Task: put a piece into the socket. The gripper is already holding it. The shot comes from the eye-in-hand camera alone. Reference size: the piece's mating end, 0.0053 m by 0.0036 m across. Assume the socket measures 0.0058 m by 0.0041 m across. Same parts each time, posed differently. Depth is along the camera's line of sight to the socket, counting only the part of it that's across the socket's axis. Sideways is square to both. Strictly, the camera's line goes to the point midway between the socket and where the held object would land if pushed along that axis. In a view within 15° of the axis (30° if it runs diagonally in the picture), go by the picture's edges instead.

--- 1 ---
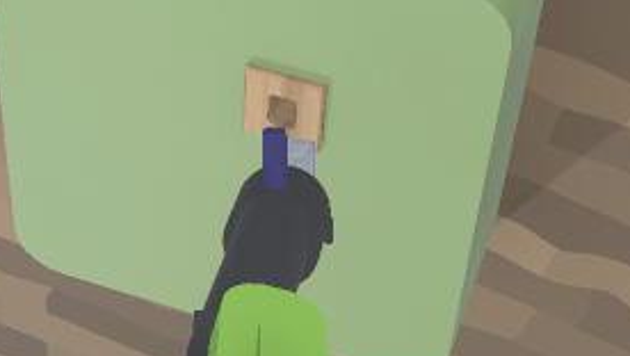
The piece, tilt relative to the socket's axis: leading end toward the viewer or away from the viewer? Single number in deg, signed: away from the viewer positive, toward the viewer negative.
27
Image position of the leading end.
(301, 158)
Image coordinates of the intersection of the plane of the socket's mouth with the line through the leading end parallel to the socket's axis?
(333, 86)

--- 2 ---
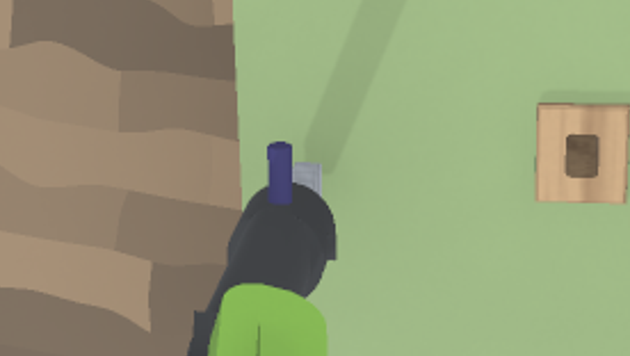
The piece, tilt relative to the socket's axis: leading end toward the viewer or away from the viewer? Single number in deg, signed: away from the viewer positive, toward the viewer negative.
3
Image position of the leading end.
(308, 181)
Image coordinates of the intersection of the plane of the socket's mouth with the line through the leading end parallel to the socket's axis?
(308, 180)

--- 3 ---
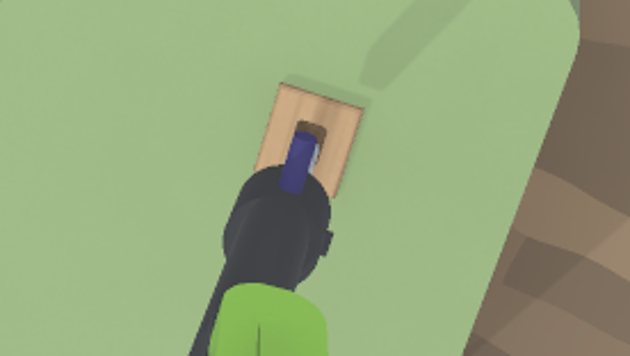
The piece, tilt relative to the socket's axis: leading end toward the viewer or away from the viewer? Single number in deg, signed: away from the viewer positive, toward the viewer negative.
0
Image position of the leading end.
(301, 158)
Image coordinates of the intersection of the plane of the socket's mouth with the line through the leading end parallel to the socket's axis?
(307, 143)

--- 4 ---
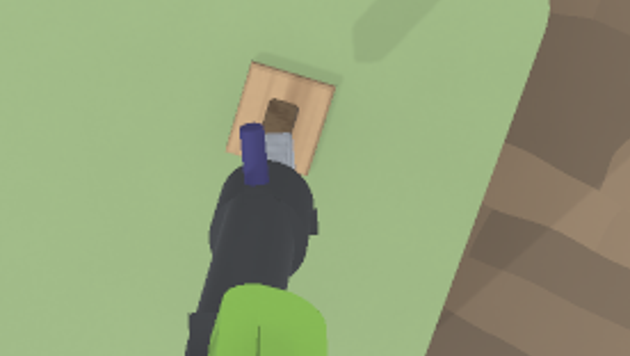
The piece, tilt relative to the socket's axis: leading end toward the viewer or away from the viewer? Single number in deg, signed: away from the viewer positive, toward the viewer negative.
0
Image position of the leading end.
(279, 151)
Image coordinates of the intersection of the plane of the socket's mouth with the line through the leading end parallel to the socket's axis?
(284, 132)

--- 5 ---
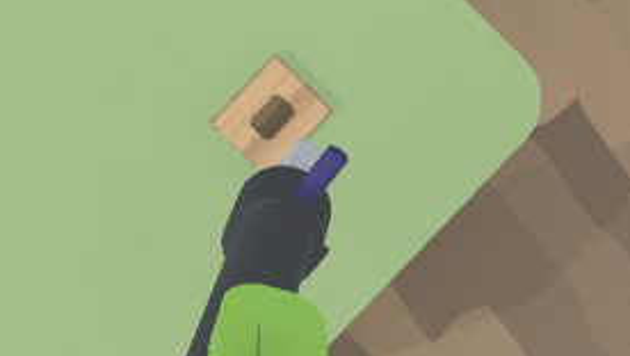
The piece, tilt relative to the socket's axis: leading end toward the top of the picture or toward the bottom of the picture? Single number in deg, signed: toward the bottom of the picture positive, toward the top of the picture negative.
-15
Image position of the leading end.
(301, 158)
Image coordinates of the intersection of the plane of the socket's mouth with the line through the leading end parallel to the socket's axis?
(283, 137)

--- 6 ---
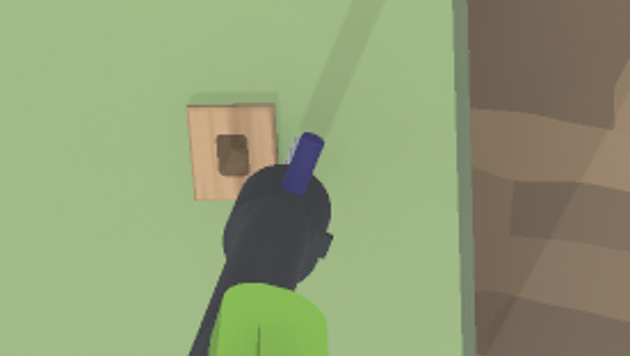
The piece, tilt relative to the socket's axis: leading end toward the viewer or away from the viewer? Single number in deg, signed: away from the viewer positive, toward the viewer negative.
0
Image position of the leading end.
(302, 157)
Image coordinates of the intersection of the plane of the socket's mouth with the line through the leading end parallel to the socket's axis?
(303, 154)

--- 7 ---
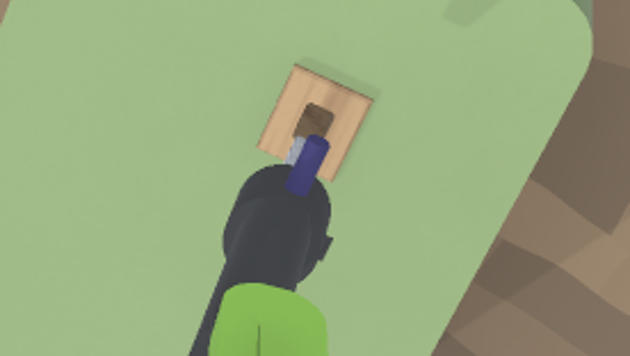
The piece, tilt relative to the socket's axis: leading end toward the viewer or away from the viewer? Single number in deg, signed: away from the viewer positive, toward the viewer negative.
0
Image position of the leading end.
(301, 157)
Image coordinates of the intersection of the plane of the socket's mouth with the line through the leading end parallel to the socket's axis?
(312, 126)

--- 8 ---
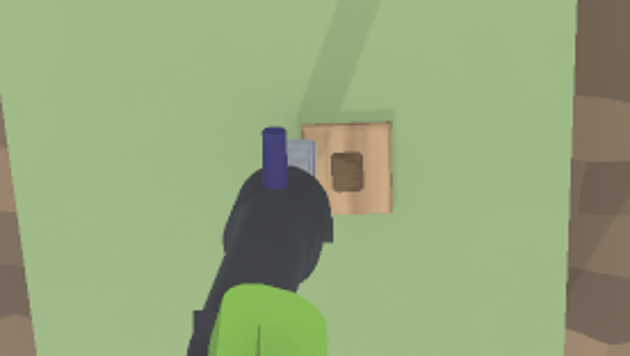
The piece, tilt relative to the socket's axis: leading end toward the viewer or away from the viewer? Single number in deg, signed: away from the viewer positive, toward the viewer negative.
6
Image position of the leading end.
(301, 158)
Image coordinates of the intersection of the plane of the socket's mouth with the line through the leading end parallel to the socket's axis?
(301, 155)
